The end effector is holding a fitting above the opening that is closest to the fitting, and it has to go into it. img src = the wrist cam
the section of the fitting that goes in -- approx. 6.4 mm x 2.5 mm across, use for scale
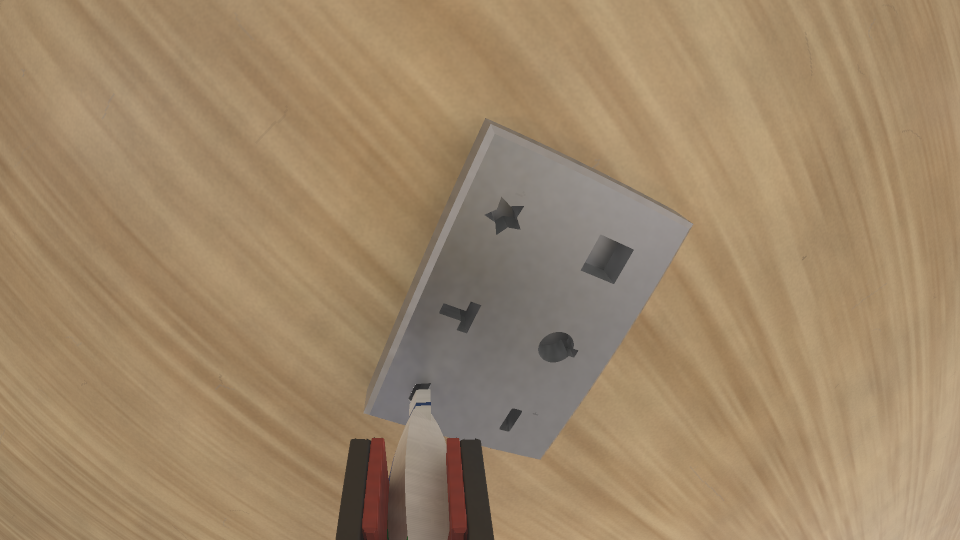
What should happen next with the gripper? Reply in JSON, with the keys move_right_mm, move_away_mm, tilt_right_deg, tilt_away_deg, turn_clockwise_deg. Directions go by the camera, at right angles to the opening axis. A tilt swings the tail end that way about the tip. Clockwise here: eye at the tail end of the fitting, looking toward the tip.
{"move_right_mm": -0.1, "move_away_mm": 0.0, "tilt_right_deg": 0, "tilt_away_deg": 0, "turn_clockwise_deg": 0}
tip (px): (418, 398)
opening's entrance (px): (418, 394)
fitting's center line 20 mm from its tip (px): (418, 474)
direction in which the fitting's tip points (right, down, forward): [-0.09, -0.42, 0.90]
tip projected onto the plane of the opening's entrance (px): (418, 394)
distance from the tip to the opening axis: 0.1 mm
